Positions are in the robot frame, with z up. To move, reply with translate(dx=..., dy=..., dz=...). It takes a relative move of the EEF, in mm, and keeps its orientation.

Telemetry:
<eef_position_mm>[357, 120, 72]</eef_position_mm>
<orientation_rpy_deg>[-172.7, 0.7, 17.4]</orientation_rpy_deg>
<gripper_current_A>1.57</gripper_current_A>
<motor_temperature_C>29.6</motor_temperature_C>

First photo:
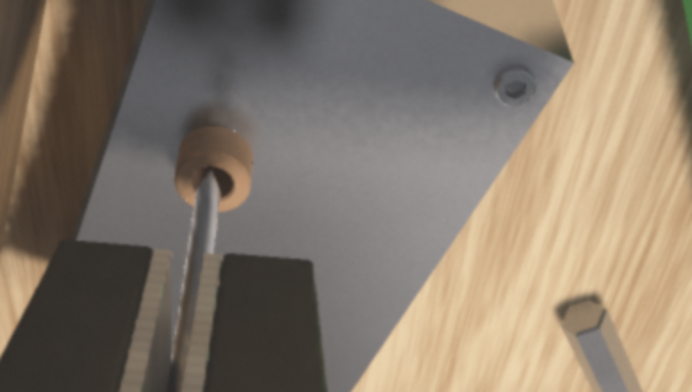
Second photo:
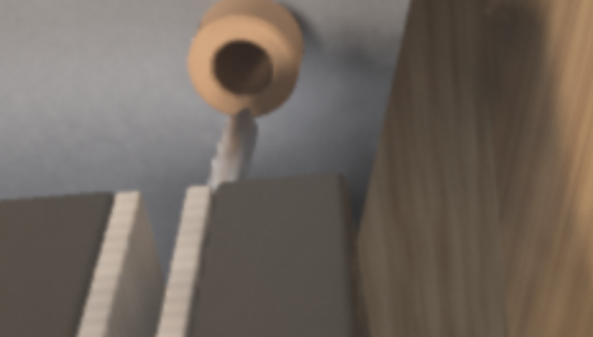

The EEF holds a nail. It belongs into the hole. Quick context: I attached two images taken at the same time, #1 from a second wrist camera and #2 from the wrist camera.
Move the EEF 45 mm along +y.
translate(dx=0, dy=45, dz=0)
